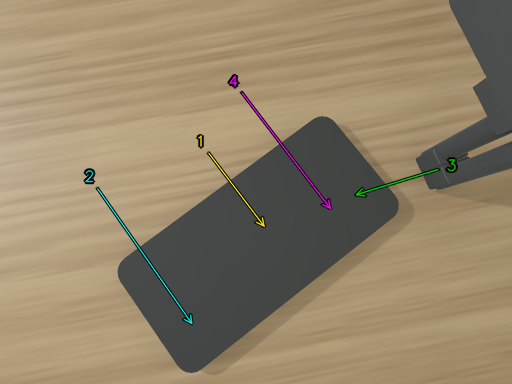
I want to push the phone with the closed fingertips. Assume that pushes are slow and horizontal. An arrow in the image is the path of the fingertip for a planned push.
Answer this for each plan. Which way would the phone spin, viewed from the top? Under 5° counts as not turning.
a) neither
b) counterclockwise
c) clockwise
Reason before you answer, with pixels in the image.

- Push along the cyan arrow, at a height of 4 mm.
Center of mass: (260, 237)
Path: (97, 188) to (191, 323)
Looking along the push, its line passes 53 mm right of the center of mass.
Pushing on the right turns it counterclockwise.
Answer: b
